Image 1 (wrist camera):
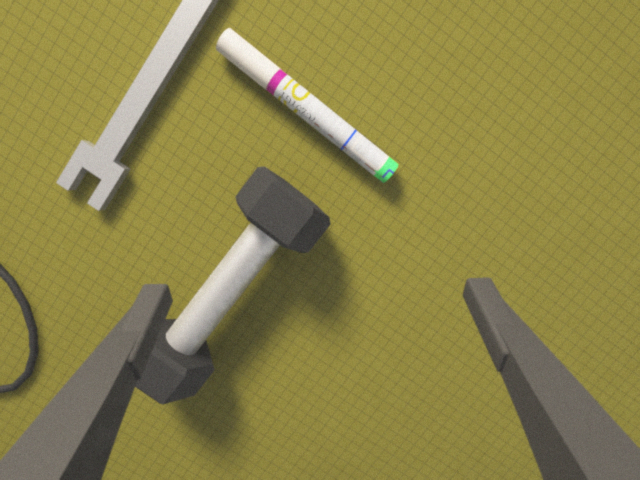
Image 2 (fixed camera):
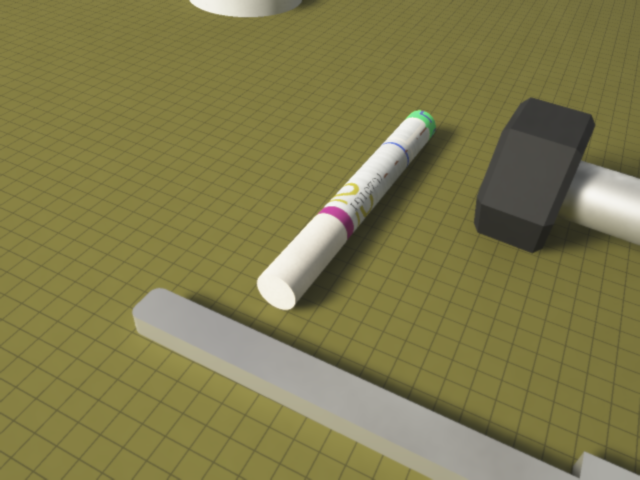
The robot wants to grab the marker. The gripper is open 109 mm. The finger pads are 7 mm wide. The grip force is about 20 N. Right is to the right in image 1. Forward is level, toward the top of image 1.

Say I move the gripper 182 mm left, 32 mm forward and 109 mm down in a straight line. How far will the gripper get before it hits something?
All the way
